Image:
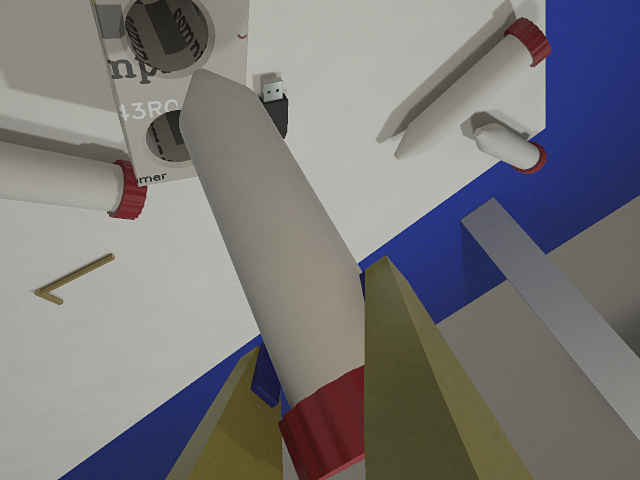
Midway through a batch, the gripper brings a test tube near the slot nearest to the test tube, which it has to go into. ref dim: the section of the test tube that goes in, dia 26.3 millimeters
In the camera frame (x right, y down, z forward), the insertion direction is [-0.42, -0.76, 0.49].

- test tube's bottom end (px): (201, 77)
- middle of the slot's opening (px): (169, 36)
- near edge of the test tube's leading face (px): (197, 69)
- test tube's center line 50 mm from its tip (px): (251, 178)
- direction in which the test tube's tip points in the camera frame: [-0.42, -0.76, 0.49]
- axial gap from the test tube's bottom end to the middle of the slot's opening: 15.3 mm

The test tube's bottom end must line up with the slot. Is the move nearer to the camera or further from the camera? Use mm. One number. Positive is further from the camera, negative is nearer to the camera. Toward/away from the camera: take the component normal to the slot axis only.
-8.0

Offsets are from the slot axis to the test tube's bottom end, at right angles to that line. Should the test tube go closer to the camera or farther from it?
Closer

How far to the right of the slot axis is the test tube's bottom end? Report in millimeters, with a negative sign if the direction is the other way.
+3.7
